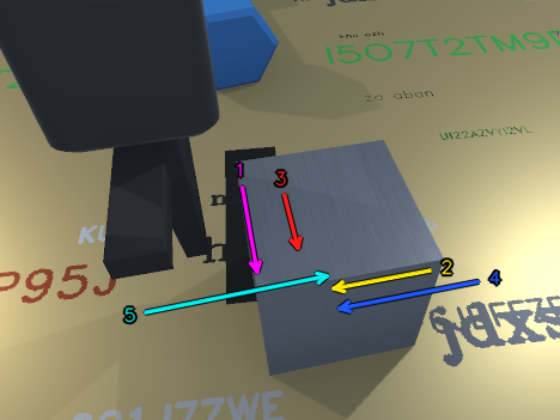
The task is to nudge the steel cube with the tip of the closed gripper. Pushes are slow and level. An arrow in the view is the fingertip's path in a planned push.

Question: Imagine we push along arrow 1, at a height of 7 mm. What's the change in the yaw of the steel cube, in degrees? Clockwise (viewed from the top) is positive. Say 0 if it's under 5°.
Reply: -33

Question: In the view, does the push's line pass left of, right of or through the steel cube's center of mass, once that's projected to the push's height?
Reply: Left of it

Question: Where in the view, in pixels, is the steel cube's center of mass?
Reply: [327, 256]

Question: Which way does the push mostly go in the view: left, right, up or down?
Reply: down
